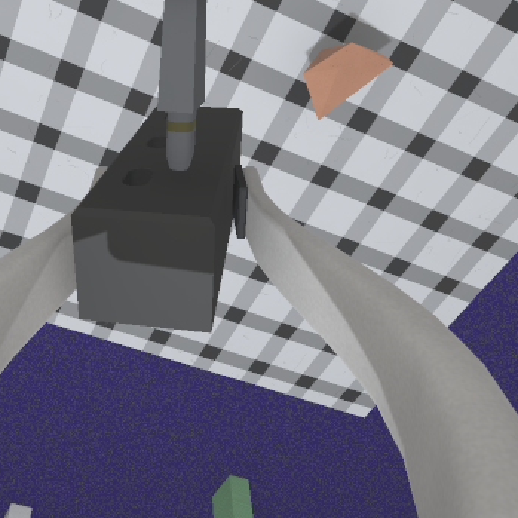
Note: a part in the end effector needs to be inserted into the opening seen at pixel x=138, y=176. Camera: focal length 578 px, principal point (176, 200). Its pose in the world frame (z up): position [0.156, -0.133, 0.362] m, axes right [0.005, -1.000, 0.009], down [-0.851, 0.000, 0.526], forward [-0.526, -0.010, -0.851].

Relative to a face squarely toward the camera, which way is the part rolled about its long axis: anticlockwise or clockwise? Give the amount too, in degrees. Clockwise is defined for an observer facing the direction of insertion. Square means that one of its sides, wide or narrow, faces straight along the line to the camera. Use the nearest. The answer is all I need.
Clockwise, 9°
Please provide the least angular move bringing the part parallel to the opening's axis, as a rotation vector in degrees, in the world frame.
[0, -7, 2]
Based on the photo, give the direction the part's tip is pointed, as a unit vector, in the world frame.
[-0.96, 0.04, 0.26]
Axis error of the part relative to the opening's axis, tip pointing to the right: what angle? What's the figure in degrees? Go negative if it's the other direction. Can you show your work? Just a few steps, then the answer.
Tip at (179, 166)
30 mm back along its center line: (185, 31)
If it were straight, that would be at (180, 33)
The difference has a component of 5.6 px to the right
At about 4.67 px/mm, that's 5.6 / 4.67 = 1.2 mm
Its rear end leans asin(1.2 / 30) = 2° that way, so its tip points to the left
Answer: -2
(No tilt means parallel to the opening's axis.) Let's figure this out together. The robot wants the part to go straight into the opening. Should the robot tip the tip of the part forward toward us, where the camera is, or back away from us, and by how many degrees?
Back away from us, 7 degrees.
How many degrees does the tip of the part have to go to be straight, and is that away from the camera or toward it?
7°, away from the camera
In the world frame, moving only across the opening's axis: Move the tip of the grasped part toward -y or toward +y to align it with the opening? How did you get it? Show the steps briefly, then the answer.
Move to the right ≈ -9.8 mm, along [0.00, -1.00, -0.02]
Move away from the viewer ≈ 2.5 mm, along [-0.13, 0.02, -0.99]
y: -9.8 × -1.0 + 2.5 × 0.02 = 9.9 mm
Answer: +y
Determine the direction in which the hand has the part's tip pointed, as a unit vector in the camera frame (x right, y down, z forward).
[-0.04, 0.96, 0.29]
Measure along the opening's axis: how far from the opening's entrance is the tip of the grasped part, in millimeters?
3.3 mm
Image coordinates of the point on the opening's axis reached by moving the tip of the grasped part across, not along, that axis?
(138, 163)
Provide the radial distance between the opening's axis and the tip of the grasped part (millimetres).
10.1 mm
